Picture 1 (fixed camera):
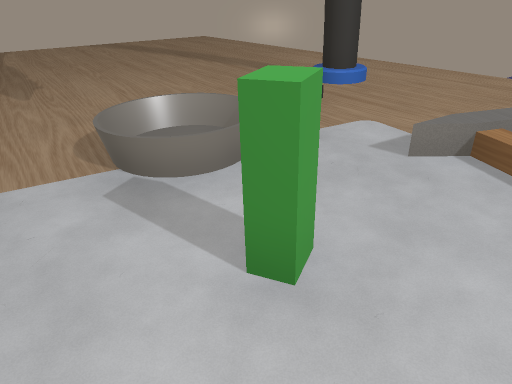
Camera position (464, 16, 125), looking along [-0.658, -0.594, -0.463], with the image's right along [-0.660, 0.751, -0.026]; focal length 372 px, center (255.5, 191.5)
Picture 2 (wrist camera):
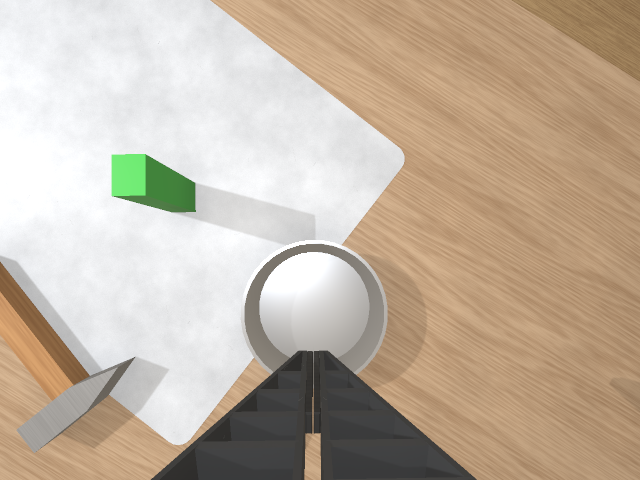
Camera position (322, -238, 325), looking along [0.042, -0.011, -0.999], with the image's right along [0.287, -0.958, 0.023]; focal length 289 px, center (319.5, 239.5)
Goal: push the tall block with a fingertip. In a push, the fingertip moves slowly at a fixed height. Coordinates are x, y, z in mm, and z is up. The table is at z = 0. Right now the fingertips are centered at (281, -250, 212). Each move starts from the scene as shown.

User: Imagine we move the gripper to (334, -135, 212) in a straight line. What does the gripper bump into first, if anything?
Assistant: Nothing

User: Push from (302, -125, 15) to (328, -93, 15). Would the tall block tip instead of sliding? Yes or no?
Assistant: No
